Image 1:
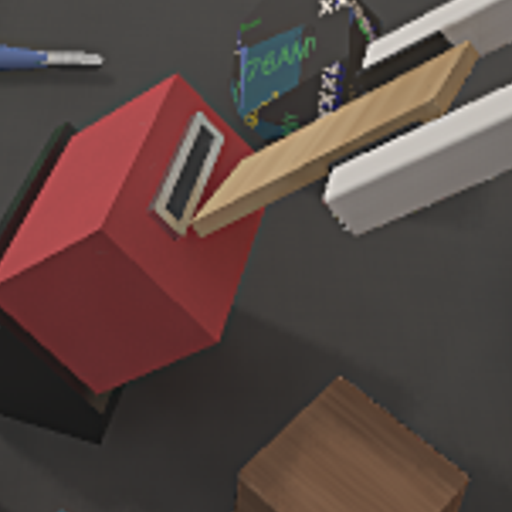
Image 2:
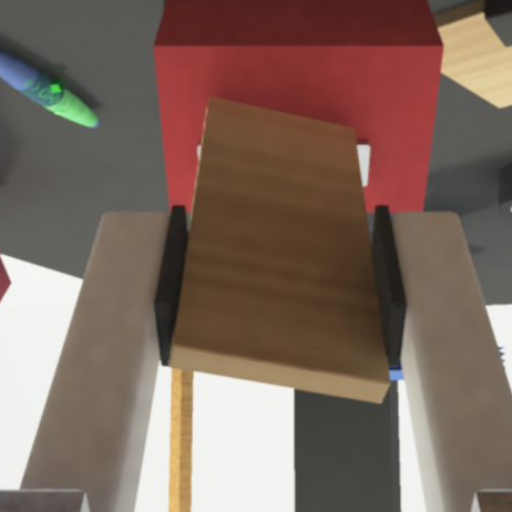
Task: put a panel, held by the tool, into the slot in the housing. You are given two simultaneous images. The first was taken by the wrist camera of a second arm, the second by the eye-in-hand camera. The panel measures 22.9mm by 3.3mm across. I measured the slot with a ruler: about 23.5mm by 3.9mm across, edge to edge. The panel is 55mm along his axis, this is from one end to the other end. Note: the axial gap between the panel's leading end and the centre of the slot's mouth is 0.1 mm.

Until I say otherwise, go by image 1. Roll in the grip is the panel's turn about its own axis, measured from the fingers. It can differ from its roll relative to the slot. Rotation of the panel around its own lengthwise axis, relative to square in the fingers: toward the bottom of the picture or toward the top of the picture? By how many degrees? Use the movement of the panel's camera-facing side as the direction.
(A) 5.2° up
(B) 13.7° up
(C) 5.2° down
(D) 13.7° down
B
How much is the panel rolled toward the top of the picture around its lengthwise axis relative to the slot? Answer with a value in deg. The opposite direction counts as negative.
13.7
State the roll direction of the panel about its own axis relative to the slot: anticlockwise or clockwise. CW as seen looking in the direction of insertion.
clockwise
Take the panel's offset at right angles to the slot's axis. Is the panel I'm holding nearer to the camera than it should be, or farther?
It's farther than it should be.
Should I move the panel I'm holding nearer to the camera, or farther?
I should move it nearer.
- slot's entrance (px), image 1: (191, 171)
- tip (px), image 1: (221, 198)
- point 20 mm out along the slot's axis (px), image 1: (270, 128)
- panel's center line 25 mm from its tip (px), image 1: (322, 146)
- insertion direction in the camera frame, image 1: [-0.71, 0.47, 0.52]
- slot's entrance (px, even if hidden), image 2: (283, 166)
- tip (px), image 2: (280, 121)
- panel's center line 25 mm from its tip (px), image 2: (280, 213)
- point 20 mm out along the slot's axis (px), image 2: (284, 240)
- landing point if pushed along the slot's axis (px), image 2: (280, 120)
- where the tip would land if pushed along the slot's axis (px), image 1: (221, 198)
